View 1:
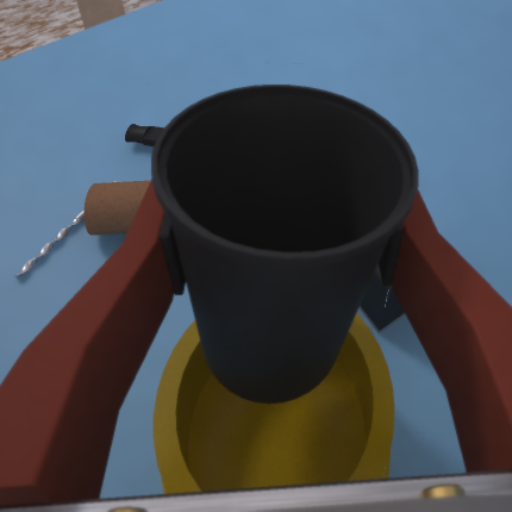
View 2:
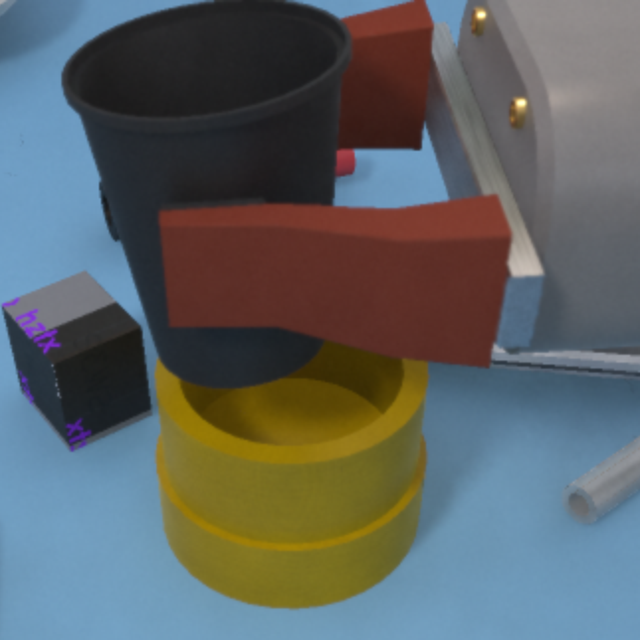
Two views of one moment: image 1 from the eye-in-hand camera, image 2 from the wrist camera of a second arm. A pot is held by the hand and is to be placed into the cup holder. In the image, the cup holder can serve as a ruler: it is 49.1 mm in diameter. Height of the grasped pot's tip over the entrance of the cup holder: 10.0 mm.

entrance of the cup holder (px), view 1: [276, 389]
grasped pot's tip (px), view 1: [272, 326]
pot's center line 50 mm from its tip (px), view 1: [285, 180]
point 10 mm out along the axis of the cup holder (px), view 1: [275, 371]
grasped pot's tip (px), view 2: [240, 336]
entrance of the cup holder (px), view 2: [290, 368]
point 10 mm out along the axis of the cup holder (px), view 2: [290, 331]
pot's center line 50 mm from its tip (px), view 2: [210, 100]
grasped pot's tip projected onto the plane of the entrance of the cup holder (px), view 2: [242, 373]
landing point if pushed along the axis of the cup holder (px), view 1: [273, 345]
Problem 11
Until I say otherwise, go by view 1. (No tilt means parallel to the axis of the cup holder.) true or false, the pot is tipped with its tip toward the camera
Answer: true
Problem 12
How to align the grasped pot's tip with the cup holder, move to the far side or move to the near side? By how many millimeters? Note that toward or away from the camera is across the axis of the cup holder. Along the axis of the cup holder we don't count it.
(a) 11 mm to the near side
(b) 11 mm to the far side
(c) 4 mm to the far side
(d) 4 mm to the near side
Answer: a
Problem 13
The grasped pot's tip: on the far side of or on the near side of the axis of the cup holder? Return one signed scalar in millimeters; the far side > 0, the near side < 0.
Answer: 11
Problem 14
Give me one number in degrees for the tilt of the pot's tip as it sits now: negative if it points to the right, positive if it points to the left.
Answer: +4.6°
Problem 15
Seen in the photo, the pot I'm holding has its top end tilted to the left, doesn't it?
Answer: No
